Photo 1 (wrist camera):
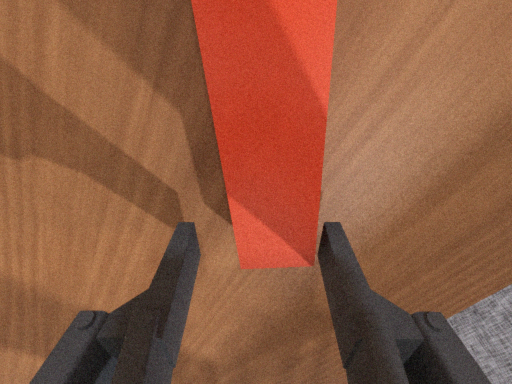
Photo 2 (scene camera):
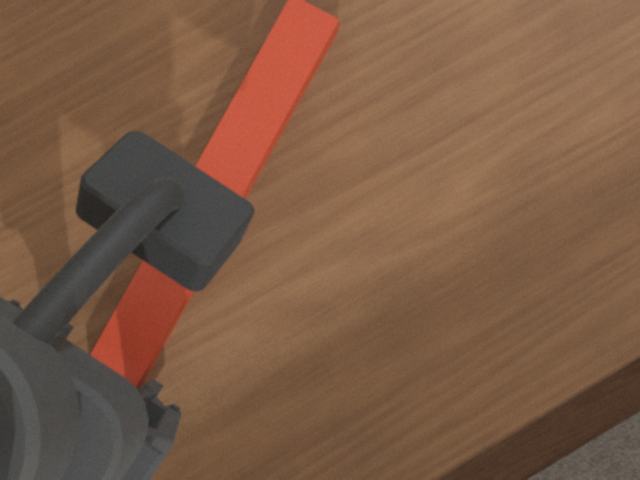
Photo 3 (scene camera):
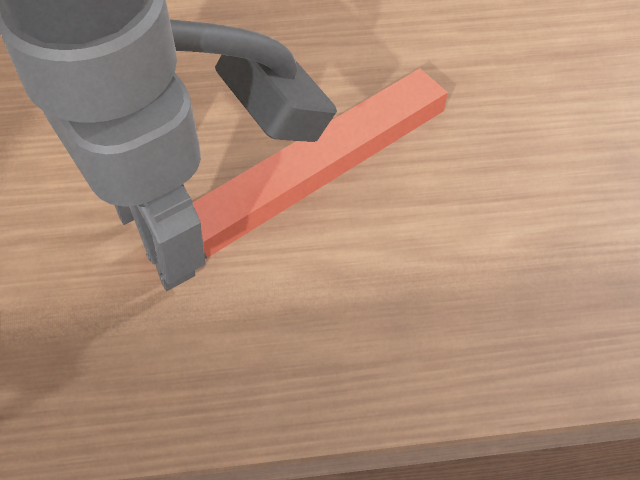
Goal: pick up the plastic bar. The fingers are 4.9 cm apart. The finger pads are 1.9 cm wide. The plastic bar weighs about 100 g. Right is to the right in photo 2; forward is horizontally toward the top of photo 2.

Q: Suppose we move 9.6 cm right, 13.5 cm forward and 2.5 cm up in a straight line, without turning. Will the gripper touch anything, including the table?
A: No.
